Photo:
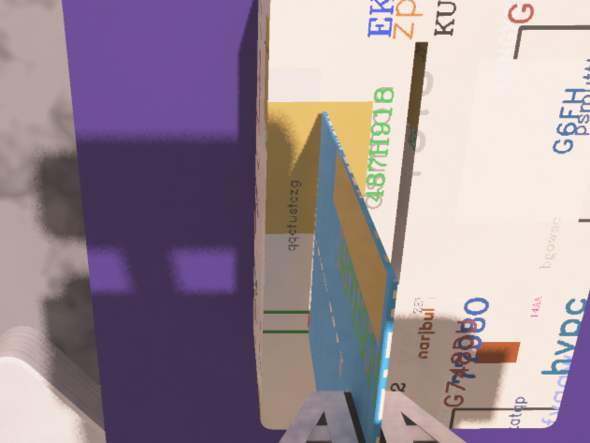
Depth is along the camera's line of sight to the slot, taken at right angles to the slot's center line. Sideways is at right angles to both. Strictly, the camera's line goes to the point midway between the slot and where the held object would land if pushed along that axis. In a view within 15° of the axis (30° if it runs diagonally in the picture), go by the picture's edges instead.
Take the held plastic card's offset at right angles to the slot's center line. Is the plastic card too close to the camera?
No.

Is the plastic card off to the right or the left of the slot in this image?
The left

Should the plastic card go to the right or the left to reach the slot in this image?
The right

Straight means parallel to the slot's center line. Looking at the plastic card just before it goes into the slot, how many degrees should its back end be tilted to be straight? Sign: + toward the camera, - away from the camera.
-2°

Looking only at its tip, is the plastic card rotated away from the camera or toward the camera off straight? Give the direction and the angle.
Away from the camera, 2°
